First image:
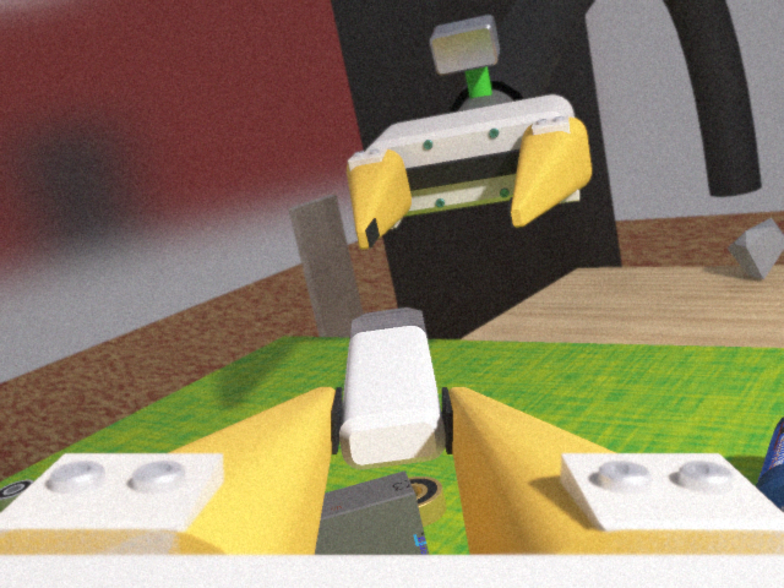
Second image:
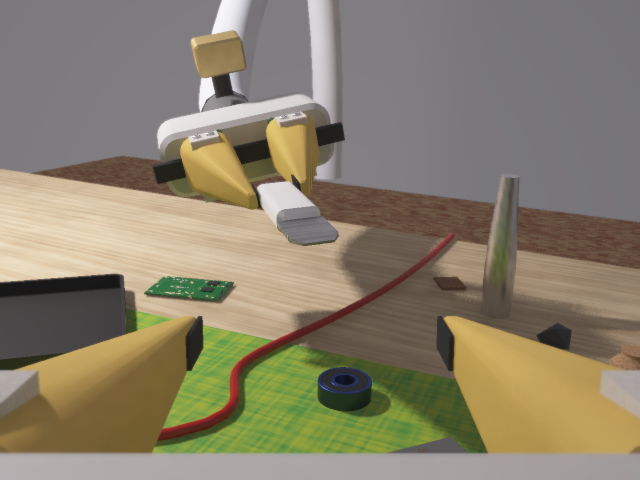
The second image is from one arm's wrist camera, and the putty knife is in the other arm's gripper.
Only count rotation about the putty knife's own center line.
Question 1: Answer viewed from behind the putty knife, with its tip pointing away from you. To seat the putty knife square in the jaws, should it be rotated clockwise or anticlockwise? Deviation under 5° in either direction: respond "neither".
Clockwise
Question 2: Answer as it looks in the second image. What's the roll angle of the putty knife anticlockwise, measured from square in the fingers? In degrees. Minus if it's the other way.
-8
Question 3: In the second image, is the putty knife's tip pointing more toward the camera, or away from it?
Toward
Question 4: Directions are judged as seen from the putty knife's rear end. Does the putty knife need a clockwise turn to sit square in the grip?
Yes
